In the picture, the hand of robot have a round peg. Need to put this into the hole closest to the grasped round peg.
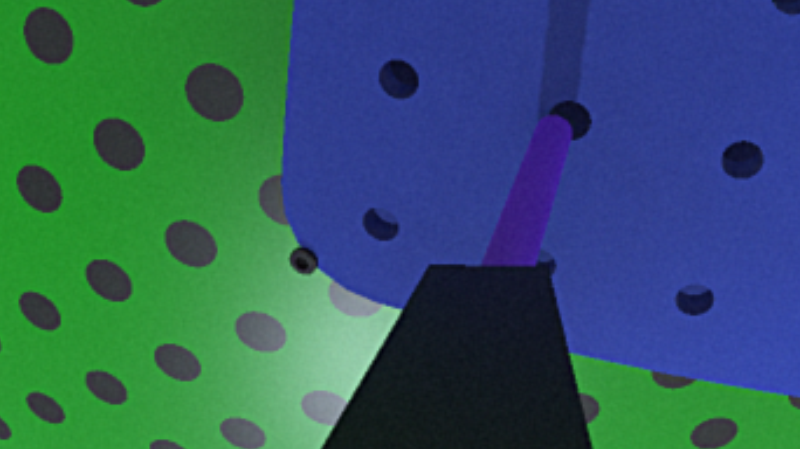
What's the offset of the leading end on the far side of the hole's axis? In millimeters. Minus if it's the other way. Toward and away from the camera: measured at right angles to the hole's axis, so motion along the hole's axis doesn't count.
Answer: 2.0

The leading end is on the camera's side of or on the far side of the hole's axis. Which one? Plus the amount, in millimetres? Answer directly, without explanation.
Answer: far side, 2.0 mm

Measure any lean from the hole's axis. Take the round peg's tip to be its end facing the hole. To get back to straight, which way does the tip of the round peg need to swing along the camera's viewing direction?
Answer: Toward the camera

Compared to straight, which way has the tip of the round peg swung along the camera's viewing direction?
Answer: Away from the camera

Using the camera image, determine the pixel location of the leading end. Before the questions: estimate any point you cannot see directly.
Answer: (554, 131)

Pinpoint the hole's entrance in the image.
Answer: (569, 120)

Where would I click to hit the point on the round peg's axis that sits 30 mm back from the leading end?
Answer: (521, 226)

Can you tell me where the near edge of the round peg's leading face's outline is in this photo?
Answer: (557, 118)

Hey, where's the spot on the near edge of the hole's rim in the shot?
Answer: (575, 101)

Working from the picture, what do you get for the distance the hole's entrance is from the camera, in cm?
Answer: 12.5 cm

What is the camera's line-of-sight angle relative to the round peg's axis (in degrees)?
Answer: 24°

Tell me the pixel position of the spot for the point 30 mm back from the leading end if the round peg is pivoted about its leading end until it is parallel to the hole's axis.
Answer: (521, 234)

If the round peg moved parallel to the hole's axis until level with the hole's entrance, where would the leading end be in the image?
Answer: (554, 129)

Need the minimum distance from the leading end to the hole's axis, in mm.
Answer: 2.7 mm
